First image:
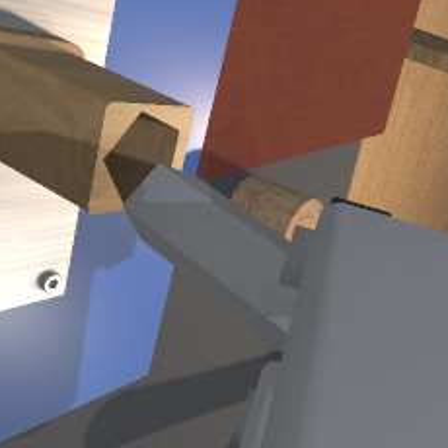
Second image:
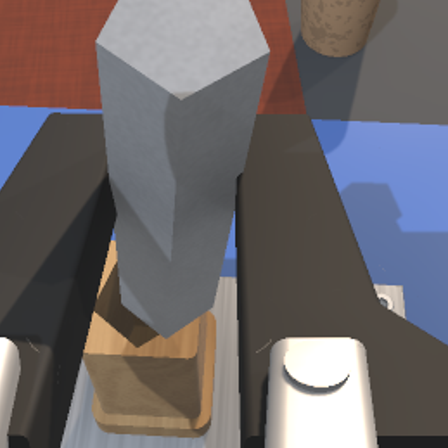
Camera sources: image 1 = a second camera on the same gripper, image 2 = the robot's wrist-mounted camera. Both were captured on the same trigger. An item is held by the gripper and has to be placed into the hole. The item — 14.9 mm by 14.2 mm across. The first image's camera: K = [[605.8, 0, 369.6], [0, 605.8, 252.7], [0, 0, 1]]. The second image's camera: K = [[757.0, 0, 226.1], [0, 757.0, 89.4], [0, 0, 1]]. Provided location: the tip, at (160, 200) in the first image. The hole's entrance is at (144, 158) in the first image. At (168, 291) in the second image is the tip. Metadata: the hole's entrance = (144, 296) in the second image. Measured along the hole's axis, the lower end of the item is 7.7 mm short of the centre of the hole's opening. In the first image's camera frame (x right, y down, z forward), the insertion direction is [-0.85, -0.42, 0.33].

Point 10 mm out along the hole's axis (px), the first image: (185, 178)
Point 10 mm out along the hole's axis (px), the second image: (139, 270)
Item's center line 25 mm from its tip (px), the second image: (172, 231)
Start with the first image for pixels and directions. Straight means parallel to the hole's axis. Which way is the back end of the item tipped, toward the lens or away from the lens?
Toward the lens
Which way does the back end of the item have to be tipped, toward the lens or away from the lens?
Away from the lens
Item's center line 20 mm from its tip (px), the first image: (238, 258)
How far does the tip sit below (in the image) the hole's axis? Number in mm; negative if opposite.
5
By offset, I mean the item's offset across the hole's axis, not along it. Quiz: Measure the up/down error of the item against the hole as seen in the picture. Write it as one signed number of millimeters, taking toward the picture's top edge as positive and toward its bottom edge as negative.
-5 mm
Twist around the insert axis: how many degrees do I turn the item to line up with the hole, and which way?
3°, clockwise
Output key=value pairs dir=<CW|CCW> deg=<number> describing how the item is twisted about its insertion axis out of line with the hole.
dir=CCW deg=3
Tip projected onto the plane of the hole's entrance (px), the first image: (129, 184)
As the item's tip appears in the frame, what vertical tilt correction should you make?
Tip tilted down
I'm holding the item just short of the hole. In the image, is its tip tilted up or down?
Up
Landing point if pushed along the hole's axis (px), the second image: (170, 310)
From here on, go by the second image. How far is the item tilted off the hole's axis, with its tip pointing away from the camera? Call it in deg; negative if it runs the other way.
7
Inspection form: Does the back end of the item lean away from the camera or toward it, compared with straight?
The back end leans 7° toward the camera.
